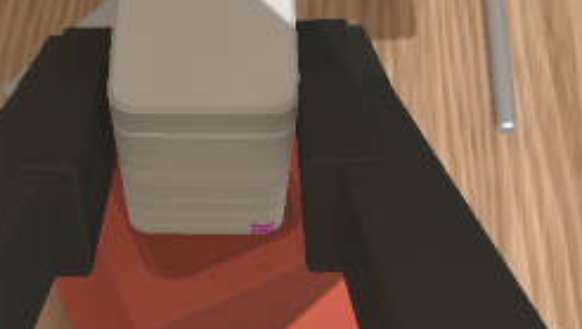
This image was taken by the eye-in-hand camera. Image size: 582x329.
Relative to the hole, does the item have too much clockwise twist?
Yes.
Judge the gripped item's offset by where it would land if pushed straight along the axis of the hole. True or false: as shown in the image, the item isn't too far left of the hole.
True
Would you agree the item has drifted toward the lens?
Yes
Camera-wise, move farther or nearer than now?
Farther
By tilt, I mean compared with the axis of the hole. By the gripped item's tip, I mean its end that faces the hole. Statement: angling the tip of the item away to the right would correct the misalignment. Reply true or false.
true
